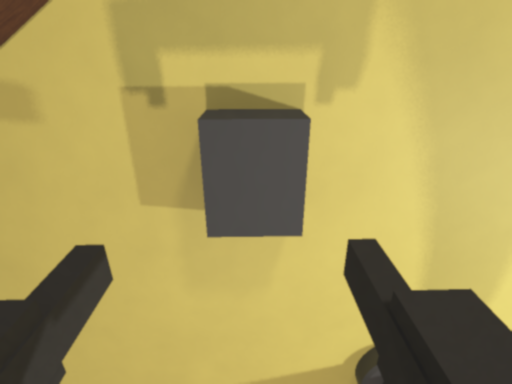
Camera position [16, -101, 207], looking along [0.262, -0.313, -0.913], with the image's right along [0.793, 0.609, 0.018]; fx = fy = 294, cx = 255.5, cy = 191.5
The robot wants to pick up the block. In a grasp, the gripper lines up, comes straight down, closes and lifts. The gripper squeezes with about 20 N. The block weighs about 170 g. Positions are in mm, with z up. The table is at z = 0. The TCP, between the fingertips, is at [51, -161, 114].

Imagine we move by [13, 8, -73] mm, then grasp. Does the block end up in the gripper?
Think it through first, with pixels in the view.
Open fingertips: [187, 188] and [333, 185]
Their height above the table: 41 mm
Way in: clear.
Between the pads: nothing. They close 4 mm short of it.
Answer: No.

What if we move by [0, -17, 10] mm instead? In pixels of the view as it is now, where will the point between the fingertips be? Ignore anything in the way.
[199, 303]

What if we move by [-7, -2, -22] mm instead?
[214, 223]

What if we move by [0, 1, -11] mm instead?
[230, 240]

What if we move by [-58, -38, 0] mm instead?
[41, 248]

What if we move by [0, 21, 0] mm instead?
[261, 219]

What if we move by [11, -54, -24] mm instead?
[189, 308]
